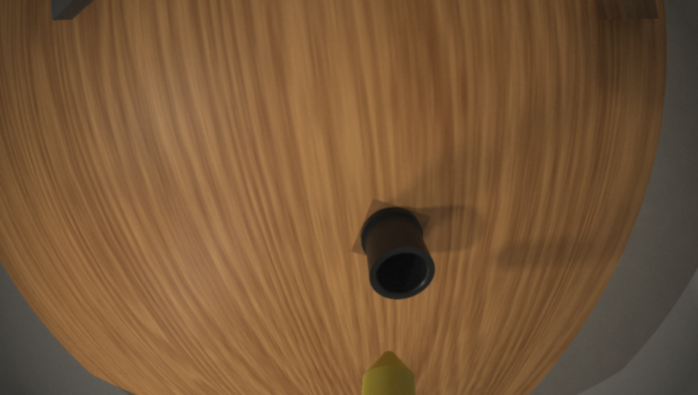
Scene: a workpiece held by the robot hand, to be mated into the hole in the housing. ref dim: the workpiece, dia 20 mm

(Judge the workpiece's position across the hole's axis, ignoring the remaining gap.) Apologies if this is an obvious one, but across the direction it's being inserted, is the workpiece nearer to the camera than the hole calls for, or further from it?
further
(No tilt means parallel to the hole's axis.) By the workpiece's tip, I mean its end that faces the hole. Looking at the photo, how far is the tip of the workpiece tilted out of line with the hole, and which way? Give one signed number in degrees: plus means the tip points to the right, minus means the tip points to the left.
6°
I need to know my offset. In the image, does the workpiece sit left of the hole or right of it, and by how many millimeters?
Left of it, 12.6 mm
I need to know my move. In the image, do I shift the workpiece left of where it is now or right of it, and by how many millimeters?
Right of it, 12.6 mm
